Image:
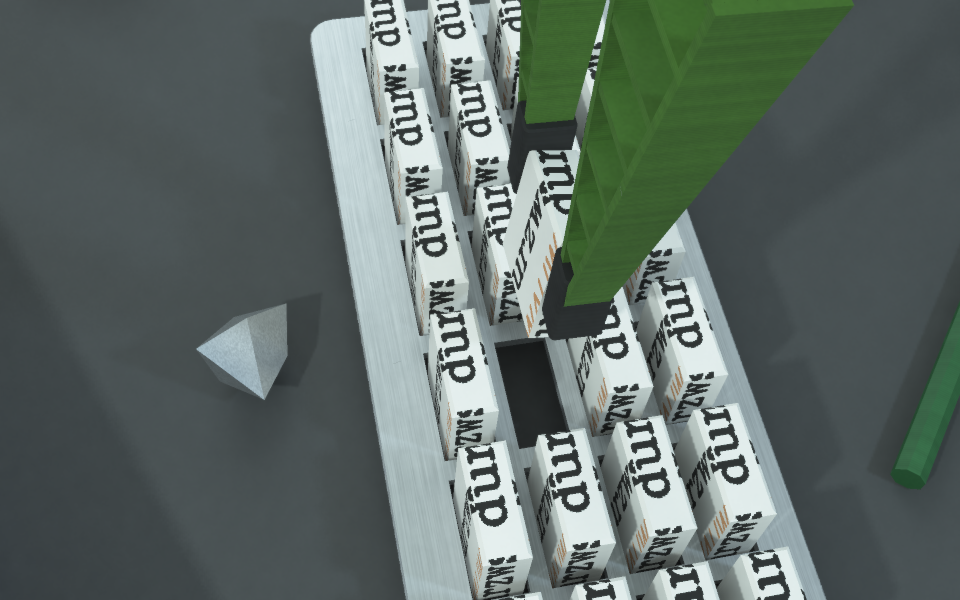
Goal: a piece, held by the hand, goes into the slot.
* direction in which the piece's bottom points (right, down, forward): [-0.17, 0.62, 0.76]

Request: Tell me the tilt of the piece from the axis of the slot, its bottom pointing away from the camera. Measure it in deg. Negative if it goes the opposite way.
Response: -8.7

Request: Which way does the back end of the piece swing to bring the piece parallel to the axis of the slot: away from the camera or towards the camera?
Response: towards
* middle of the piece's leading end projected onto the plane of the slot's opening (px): (523, 362)
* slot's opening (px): (532, 390)

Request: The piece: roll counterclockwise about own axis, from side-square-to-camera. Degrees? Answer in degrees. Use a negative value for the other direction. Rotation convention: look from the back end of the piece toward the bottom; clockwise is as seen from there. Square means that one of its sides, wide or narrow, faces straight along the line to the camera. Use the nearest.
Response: 27.1
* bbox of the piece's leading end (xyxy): [506, 247, 569, 337]

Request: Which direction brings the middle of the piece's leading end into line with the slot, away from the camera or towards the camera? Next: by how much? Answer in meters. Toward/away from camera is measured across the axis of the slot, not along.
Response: 0.007 m towards

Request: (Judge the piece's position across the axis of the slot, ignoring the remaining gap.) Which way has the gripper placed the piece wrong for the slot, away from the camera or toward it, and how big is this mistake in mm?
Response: Away from the camera, 7 mm.

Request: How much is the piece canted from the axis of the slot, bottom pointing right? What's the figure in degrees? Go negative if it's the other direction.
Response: -5.0

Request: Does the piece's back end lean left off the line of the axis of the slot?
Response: no
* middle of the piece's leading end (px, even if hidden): (537, 291)
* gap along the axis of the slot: 0.034 m

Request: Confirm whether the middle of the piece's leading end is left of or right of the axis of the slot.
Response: left
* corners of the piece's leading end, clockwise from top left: (506, 249), (543, 247), (569, 334), (530, 337)
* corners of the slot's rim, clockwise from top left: (493, 342), (544, 335), (572, 440), (519, 449)
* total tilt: 10.1°
